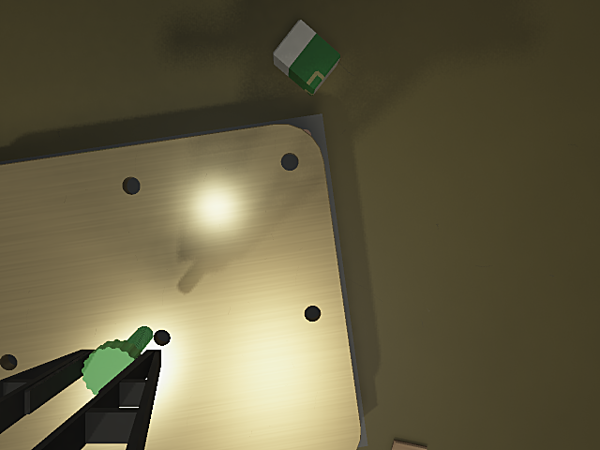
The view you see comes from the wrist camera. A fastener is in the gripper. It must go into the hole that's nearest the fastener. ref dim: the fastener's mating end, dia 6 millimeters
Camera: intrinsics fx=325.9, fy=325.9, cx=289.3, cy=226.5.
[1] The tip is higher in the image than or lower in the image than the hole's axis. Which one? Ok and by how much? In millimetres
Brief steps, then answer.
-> Tip at [144, 334], hole at [161, 337]
Gap along the axis ≈ 18.0 mm
Pushed straight in, it lands at [163, 314]
Its miss has a component of 23.4 px toward the top of the picture
Scale that way ≈ 2.47 px/mm
Offset = 23.4 / 2.47 = 9.5 mm
So: higher, 9.5 mm
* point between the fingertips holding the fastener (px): [121, 358]
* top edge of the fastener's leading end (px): [144, 325]
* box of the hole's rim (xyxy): [153, 329, 170, 345]
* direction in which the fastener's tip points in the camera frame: [-0.07, -0.10, 0.99]
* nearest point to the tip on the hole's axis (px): [142, 361]
